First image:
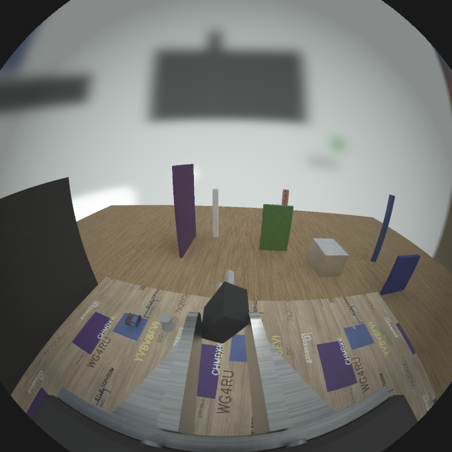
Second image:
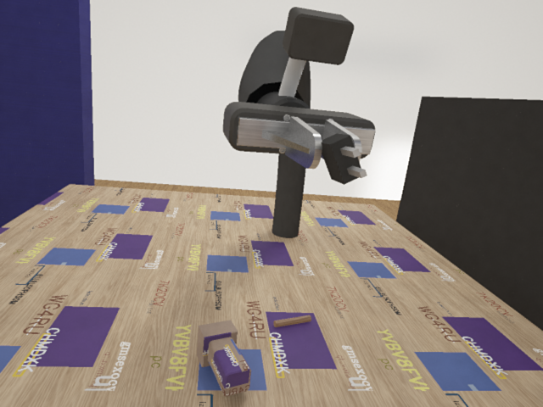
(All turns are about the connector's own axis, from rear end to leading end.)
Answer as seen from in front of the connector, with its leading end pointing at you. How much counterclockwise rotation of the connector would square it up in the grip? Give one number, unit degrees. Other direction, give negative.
-28

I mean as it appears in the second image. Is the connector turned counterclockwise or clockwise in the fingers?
counterclockwise

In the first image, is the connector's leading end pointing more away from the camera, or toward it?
away

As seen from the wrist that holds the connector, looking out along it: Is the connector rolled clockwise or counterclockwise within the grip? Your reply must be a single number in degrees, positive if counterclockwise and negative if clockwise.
-28
